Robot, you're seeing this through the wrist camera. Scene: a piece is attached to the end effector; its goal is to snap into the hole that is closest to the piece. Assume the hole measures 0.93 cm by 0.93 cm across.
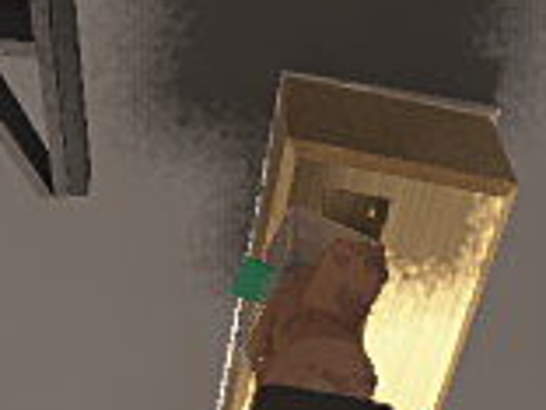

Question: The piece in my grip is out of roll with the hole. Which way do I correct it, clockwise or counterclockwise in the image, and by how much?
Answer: Counterclockwise, by 14°.
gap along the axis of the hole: 7.4 mm
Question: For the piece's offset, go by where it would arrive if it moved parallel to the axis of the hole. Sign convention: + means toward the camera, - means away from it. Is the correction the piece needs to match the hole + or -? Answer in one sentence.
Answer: The correction is -.
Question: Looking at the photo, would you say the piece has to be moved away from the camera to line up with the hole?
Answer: Yes
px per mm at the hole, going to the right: 6.9
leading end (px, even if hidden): (305, 240)
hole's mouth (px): (351, 225)
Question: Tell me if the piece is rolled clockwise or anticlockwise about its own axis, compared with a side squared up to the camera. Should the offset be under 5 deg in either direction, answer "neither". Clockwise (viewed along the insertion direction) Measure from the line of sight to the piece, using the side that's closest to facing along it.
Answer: clockwise
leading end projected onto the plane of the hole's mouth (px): (304, 218)
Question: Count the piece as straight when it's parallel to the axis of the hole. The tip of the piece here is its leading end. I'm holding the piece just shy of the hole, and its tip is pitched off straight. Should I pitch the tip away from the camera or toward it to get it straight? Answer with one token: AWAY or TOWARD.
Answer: AWAY
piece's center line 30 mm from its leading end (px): (308, 363)
